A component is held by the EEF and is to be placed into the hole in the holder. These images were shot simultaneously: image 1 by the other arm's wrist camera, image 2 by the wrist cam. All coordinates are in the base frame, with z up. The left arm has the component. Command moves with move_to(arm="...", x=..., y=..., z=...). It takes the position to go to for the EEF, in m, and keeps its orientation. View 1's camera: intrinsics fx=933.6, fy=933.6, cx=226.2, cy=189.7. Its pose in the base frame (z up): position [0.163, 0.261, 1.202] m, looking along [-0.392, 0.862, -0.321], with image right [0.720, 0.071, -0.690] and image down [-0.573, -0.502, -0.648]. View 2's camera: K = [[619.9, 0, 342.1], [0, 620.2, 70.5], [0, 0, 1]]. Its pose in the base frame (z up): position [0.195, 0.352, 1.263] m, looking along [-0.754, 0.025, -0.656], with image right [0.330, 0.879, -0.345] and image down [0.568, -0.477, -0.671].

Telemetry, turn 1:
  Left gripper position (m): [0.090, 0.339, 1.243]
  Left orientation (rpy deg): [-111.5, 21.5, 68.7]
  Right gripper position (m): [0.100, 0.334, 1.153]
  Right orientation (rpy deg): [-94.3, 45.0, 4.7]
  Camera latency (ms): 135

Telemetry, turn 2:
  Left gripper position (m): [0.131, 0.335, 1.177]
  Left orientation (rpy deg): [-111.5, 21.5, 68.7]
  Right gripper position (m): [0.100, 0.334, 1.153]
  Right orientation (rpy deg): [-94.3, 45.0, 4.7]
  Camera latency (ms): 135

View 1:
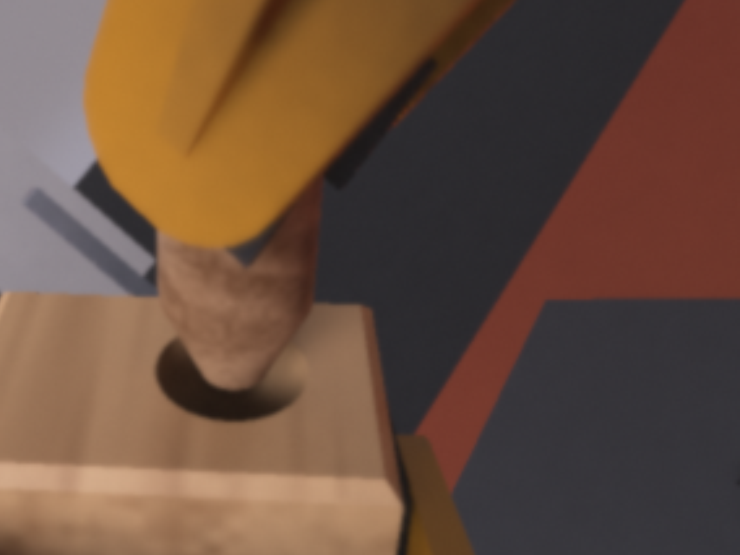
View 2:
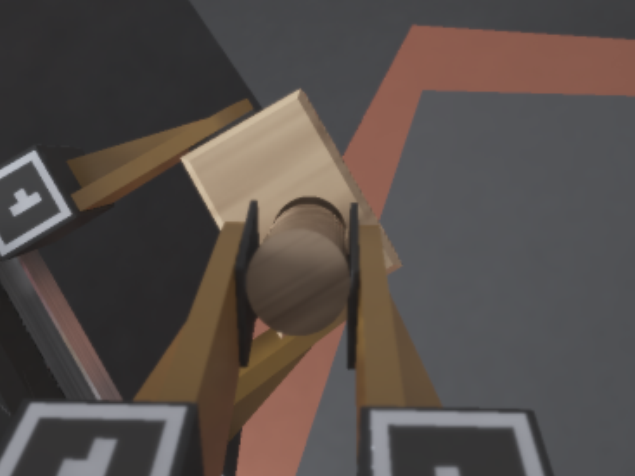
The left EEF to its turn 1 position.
move_to(arm="left", x=0.090, y=0.339, z=1.243)
